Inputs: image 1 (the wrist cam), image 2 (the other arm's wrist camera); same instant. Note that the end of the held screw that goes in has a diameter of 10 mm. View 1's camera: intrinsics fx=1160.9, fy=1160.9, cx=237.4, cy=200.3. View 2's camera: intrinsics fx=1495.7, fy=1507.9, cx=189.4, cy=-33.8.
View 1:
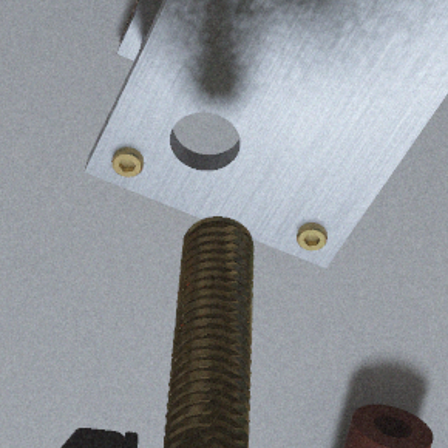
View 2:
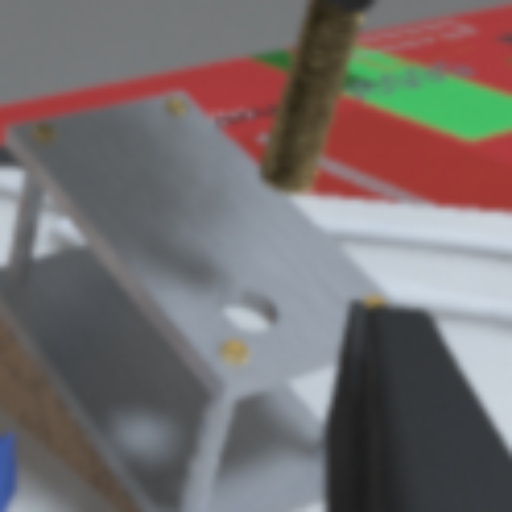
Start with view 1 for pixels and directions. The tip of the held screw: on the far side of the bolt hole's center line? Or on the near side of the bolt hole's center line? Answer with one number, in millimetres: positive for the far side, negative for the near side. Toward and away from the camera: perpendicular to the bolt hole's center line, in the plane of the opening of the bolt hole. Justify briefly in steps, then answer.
View 1: tip at (218, 242), bolt hole at (205, 142)
View 2: tip at (284, 179), bolt hole at (247, 309)
Let g be the gap along the axis, d the offset away from view 1's camera, and s the offset to the right in view 1
s ≈ 3.8 mm
In view 1 it looks 13.4 mm out along the axis: 0.57 g + 0.82 d - 0.01 s = 13.4
In view 2 it looks 22.8 mm out along the axis: 0.78 g - 0.26 d + 0.56 s = 22.8
Solving: g = 26.0 mm, d = -1.7 mm
=> -1.7
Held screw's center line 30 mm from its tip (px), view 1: (208, 404)
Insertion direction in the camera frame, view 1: [0.06, -0.61, 0.79]
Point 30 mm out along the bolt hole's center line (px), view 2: (286, 173)
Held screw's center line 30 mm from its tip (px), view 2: (329, 30)
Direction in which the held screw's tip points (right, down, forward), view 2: [-0.22, 0.88, 0.42]
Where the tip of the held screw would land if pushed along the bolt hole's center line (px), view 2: (252, 295)
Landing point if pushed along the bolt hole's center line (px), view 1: (230, 136)

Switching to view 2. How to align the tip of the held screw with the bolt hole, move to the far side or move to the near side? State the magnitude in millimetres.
Near side, 4.1 mm
